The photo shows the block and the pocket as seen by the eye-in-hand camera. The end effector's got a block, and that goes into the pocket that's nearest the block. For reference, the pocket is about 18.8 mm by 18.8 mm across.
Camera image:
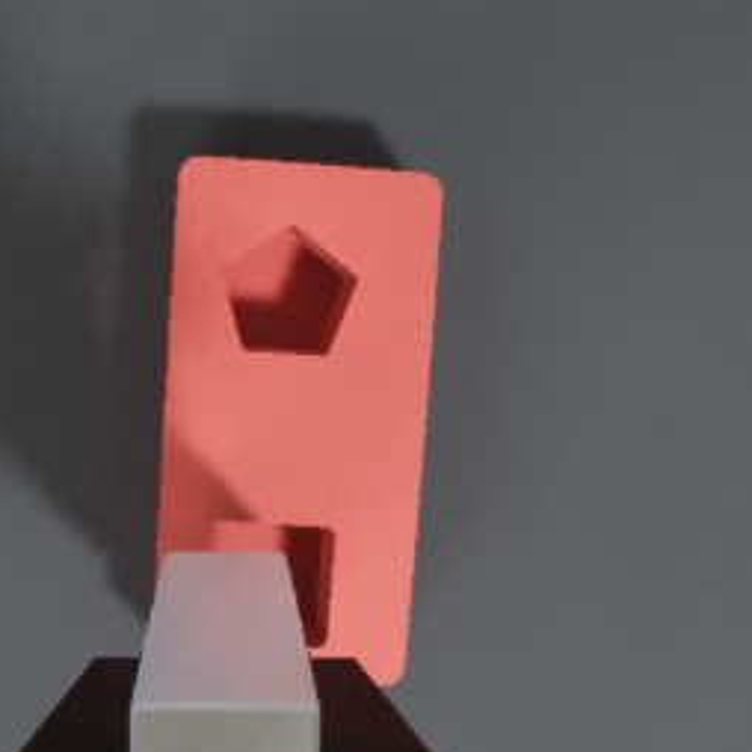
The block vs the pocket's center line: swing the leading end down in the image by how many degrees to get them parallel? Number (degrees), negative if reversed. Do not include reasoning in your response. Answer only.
-1
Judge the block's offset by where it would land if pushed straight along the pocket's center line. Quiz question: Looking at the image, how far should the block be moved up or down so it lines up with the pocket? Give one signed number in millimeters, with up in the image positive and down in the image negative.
+2.3 mm
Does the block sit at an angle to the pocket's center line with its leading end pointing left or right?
right
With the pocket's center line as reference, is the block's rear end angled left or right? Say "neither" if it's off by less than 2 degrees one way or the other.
left
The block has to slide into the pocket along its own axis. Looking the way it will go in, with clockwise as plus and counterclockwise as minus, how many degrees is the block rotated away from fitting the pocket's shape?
-3°
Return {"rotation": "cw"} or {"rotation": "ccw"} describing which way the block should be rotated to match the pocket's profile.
{"rotation": "cw"}
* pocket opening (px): (269, 585)
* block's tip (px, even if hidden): (225, 611)
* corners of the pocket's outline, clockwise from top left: (210, 520), (336, 527), (326, 649), (203, 643)
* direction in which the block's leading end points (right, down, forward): [0.00, -0.26, 0.96]
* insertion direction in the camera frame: [-0.05, -0.27, 0.96]
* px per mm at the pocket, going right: 6.6
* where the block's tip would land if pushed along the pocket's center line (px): (222, 601)
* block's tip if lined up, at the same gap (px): (273, 595)
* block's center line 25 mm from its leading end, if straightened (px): (233, 654)
